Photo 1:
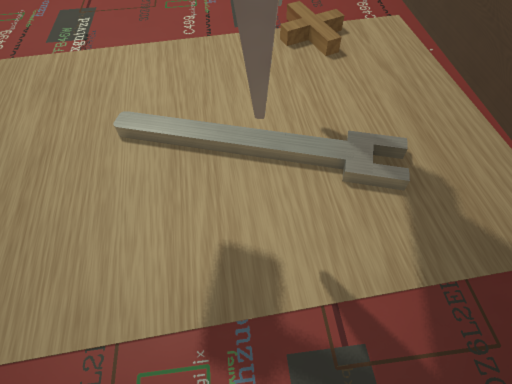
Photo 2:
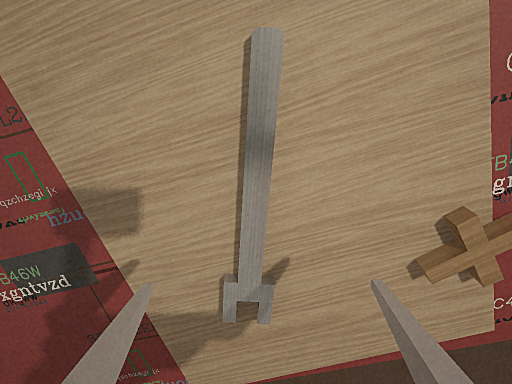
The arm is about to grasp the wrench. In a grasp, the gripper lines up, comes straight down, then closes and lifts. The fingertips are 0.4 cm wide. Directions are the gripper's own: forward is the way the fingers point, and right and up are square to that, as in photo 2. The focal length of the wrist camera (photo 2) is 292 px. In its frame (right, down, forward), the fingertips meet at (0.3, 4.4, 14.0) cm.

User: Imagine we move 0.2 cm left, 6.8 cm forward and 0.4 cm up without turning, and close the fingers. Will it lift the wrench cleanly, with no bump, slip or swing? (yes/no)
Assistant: yes

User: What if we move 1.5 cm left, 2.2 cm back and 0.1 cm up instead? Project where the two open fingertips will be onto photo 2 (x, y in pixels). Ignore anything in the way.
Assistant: (98, 319) and (353, 316)

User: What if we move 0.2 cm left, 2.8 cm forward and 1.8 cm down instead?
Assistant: (170, 277) and (346, 275)

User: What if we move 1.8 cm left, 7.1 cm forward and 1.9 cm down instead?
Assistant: (165, 240) and (308, 237)

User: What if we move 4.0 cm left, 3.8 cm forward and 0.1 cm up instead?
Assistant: (108, 242) and (281, 239)

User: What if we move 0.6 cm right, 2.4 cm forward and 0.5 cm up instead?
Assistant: (178, 247) and (368, 244)

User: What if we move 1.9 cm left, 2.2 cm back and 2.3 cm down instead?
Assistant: (103, 361) and (338, 358)
